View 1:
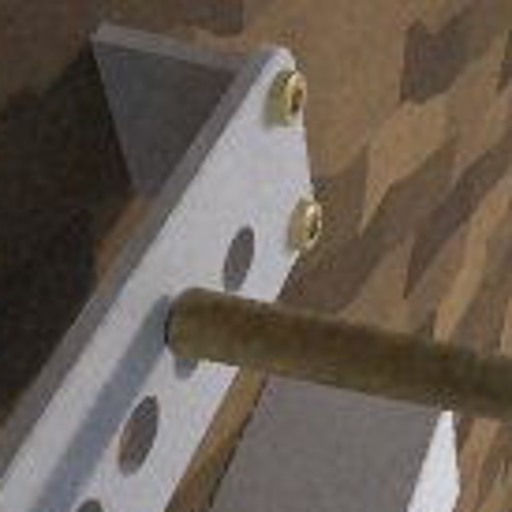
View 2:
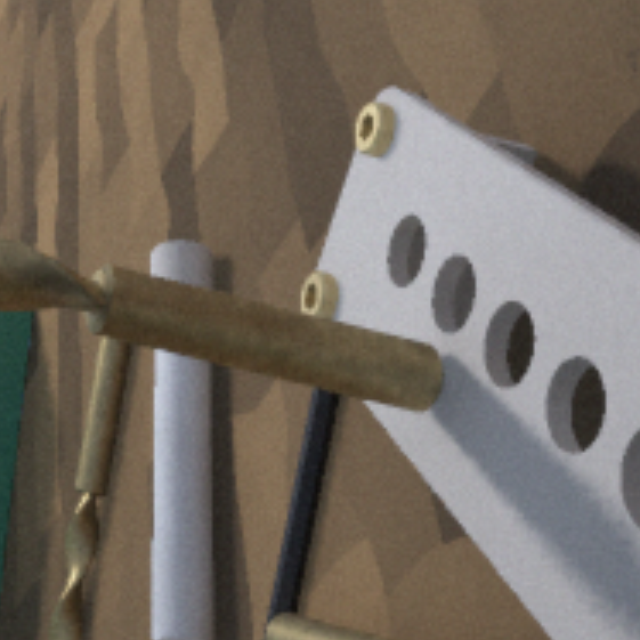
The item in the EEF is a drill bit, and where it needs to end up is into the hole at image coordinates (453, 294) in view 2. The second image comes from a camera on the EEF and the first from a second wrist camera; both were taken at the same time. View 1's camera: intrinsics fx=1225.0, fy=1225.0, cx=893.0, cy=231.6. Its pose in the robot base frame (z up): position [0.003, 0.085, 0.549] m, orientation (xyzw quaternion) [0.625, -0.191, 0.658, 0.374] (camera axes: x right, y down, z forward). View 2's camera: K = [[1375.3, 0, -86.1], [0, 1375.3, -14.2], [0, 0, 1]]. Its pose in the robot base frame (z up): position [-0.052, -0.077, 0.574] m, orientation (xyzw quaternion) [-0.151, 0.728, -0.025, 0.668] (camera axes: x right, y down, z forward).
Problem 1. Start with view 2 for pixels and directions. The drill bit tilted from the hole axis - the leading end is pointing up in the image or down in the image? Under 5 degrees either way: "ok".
ok
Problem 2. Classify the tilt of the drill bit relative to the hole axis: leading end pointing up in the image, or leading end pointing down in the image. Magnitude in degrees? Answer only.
Down, 1 degree
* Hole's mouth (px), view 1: (191, 343)
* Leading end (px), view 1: (177, 318)
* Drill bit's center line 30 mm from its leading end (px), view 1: (477, 382)
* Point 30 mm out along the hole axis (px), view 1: (474, 398)
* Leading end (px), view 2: (428, 379)
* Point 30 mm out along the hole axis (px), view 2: (180, 230)
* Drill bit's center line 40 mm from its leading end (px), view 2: (61, 289)
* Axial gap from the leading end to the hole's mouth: 1 mm
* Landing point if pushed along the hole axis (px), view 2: (438, 381)
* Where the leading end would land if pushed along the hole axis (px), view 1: (165, 316)
